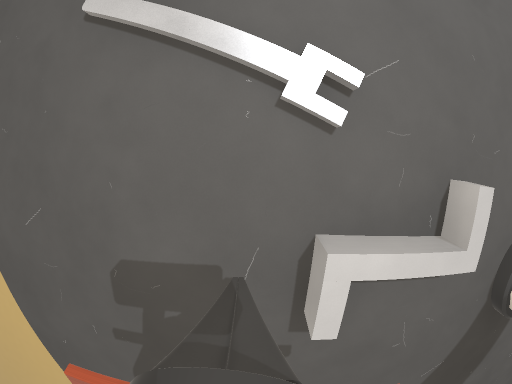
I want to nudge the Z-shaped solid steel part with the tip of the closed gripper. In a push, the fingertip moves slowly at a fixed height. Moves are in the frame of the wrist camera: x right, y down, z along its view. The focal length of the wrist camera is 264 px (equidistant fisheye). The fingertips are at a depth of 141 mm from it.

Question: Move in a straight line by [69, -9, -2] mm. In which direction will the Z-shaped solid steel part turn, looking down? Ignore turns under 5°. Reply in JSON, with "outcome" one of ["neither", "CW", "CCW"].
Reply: {"outcome": "neither"}

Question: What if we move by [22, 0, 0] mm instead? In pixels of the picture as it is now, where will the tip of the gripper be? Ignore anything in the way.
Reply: [277, 285]
